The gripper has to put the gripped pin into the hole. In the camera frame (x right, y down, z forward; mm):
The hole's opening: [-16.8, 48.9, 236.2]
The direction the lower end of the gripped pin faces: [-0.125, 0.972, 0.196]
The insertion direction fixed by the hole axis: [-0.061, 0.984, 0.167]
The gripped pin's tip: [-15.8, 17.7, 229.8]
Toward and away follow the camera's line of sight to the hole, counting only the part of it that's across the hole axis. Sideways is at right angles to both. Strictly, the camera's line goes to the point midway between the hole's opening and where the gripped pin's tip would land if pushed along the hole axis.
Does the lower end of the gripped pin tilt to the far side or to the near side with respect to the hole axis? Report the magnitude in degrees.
2 degrees to the far side
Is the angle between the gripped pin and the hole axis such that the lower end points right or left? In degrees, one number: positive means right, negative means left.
-4
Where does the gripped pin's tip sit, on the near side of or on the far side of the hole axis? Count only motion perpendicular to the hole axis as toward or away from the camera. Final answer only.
Near side
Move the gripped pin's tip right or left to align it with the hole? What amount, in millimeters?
0.9 mm right
